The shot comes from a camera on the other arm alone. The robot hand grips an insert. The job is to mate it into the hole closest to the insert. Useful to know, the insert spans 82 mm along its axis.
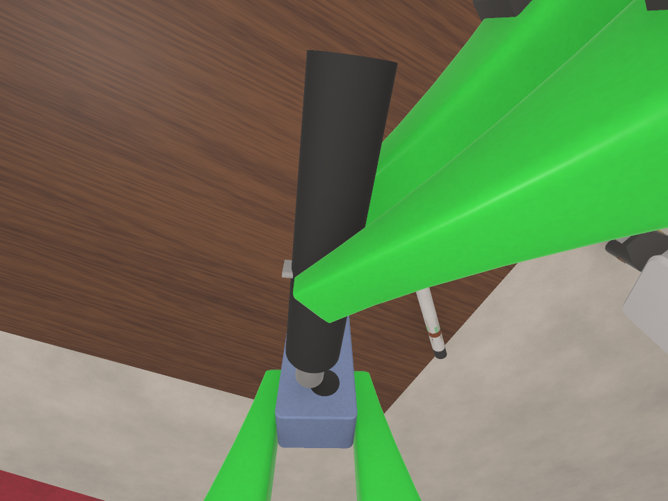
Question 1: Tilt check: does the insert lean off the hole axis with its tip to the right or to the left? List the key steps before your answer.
Tip at [309, 376]
50 mm back along its center line: [329, 227]
If it were straight, that would be at [309, 228]
The difference has a component of 20.3 px to the right
At about 4.62 px/mm, that's 20.3 / 4.62 = 4.4 mm
Its back end leans asin(4.4 / 50) = 5° that way, so its tip points to the left
Answer: left
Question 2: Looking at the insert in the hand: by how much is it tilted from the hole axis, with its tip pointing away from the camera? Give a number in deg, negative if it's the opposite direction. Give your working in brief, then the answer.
If it were straight, the insert would be seen about 36° from end-on
It's seen about 37° from end-on
Its back end leans 37 - 36 = 1° further from the camera, so its tip points nearer to the camera
Answer: -1
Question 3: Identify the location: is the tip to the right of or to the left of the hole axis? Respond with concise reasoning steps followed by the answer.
Tip at [309, 376], hole at [324, 382]
Gap along the axis ≈ 2.9 mm
Pushed straight in, it lands at [309, 382]
Its miss has a component of 15.1 px to the left
Scale that way ≈ 3.29 px/mm
Offset = 15.1 / 3.29 = 4.6 mm
Answer: left
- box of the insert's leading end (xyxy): [296, 365, 322, 388]
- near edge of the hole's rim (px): [324, 396]
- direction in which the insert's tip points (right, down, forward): [-0.12, 0.86, 0.50]
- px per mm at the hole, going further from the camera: 2.9
